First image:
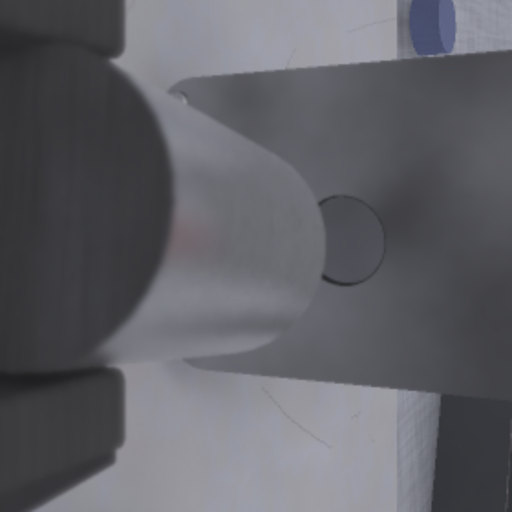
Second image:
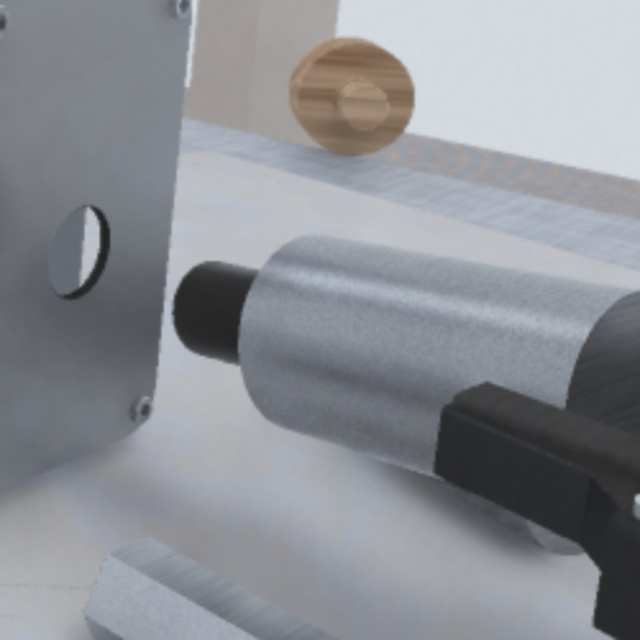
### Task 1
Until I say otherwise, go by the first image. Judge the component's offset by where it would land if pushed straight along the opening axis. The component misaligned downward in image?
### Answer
No
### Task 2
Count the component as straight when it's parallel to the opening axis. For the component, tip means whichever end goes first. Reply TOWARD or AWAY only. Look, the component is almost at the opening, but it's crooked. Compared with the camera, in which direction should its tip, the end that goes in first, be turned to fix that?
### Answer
TOWARD
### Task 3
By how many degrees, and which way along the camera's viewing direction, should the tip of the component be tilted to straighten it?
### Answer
11.6° toward the camera
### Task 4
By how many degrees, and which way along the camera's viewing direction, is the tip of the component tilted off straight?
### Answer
11.6° away from the camera
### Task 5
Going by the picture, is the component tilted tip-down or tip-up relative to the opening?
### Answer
tip-down
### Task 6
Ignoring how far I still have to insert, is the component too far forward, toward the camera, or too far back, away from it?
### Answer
It's too far back.
